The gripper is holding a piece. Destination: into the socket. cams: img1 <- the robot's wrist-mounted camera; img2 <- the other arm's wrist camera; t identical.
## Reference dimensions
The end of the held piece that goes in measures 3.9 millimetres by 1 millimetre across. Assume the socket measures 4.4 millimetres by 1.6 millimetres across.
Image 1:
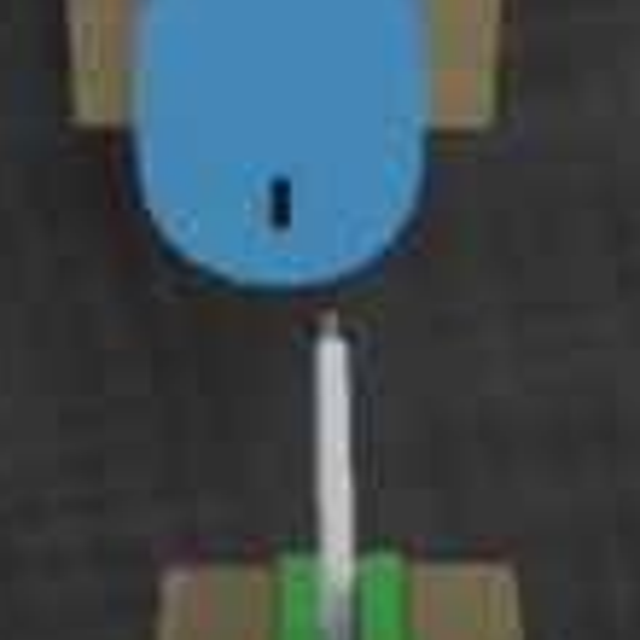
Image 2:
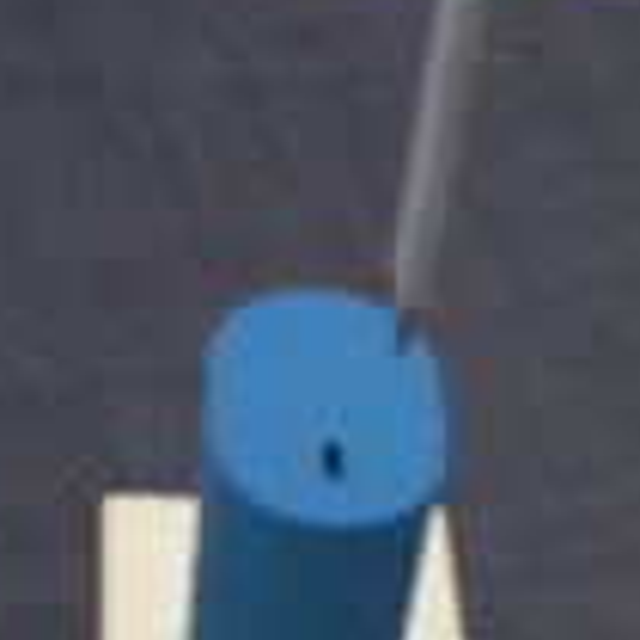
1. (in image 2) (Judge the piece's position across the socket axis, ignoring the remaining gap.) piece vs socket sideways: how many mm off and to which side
3.7 mm, right
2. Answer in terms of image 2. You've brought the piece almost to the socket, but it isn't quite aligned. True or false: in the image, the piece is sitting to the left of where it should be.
False
